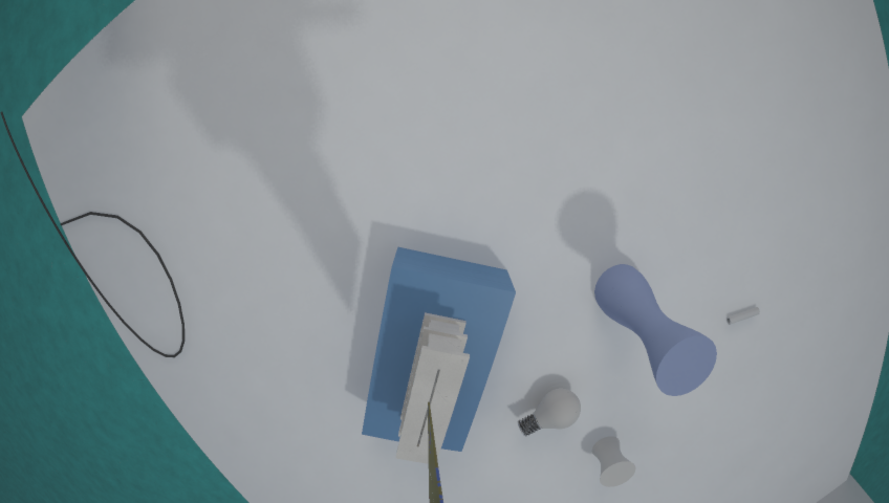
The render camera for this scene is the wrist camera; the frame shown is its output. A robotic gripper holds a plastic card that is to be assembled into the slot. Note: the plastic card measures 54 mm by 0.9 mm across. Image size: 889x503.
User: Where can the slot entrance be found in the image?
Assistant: [427, 411]

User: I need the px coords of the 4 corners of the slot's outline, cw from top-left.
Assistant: [437, 371], [439, 371], [419, 445], [417, 445]

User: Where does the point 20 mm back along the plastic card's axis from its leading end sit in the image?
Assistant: [431, 477]

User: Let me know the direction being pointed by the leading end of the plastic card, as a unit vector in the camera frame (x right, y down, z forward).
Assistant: [-0.08, 0.02, 1.00]

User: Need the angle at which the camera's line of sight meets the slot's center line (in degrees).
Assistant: 40

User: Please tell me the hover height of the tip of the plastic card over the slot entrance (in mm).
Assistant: 33

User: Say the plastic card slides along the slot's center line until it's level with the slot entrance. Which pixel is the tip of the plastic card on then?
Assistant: [430, 411]

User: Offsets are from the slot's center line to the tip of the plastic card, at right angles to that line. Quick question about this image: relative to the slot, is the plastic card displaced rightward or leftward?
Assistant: It's displaced rightward.

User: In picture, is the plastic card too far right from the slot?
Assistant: Yes

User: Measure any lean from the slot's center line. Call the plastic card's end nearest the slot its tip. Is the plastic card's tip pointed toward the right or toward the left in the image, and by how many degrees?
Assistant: Toward the left, 3°

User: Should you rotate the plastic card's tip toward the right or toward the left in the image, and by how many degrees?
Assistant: Toward the right, 3°

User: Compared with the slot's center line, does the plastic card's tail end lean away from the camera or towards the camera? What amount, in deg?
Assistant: 20 deg towards

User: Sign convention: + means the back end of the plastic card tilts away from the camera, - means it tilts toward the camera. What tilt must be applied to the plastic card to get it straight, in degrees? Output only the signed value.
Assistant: +20

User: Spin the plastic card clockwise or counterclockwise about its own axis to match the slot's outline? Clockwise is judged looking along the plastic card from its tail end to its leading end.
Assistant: Clockwise

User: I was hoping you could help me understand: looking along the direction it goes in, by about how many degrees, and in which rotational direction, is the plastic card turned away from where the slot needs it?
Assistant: 12° counterclockwise
